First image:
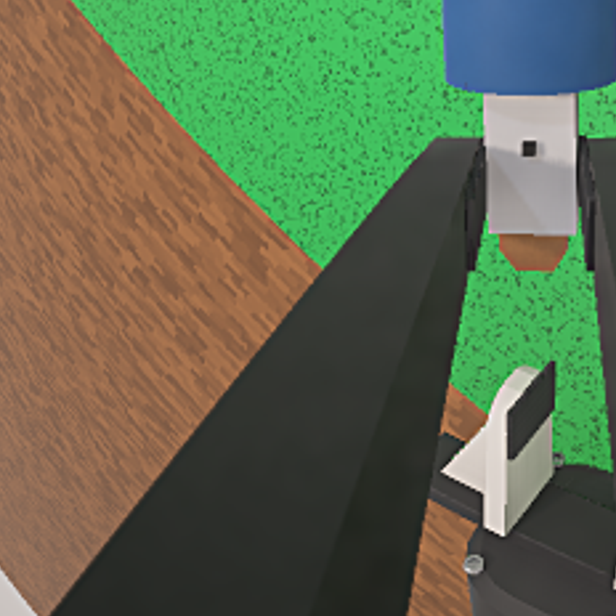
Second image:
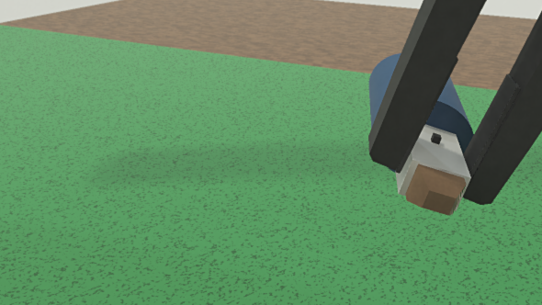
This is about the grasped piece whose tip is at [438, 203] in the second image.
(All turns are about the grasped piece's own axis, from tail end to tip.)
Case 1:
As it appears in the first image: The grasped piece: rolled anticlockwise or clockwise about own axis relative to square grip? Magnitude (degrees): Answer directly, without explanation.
clockwise, 5 degrees
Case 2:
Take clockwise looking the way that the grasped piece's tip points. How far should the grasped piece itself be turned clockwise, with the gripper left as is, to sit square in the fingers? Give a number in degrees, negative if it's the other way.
-5
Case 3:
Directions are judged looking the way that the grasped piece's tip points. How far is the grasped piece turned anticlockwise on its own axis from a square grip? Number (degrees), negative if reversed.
-5
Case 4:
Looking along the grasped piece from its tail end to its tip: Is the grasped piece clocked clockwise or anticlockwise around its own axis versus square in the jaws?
clockwise
